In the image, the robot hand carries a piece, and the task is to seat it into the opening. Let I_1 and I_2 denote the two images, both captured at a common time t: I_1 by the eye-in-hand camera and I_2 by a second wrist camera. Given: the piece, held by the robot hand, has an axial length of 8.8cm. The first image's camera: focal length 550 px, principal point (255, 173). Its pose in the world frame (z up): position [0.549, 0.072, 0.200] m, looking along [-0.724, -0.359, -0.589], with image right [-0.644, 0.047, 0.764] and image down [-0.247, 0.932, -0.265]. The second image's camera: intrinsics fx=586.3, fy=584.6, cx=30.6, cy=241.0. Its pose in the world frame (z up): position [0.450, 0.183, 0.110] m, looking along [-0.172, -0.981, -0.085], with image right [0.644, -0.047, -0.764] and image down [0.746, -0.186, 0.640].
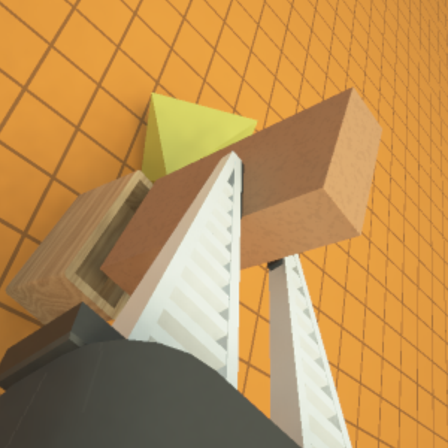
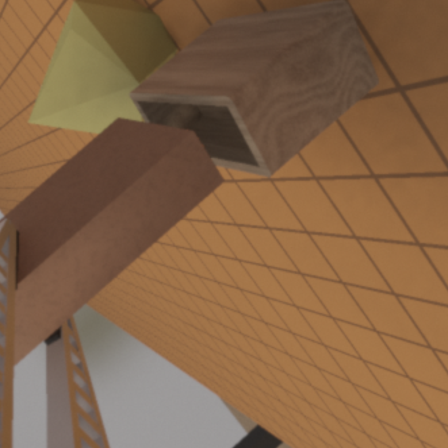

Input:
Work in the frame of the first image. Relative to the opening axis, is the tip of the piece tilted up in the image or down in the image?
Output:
Down
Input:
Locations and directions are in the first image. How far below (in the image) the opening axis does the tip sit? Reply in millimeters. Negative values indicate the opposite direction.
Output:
0.6
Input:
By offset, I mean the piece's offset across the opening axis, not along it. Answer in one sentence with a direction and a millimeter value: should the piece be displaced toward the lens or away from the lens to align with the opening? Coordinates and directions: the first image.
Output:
It should be displaced 1.2 mm toward the lens.
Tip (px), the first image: (146, 236)
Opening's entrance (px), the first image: (127, 240)
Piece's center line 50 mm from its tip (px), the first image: (249, 196)
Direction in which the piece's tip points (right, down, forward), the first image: [-0.75, 0.31, 0.58]
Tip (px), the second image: (166, 145)
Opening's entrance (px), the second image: (191, 130)
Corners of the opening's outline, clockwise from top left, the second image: (136, 100), (227, 106), (260, 167), (165, 148)
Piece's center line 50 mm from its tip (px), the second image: (36, 259)
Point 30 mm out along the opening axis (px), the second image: (114, 195)
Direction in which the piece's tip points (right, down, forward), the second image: [0.75, -0.66, 0.04]
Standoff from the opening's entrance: 8.7 mm
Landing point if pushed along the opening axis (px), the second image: (188, 127)
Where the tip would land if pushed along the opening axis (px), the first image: (130, 241)
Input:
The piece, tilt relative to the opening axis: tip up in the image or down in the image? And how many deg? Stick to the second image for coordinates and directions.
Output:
Up, 1°
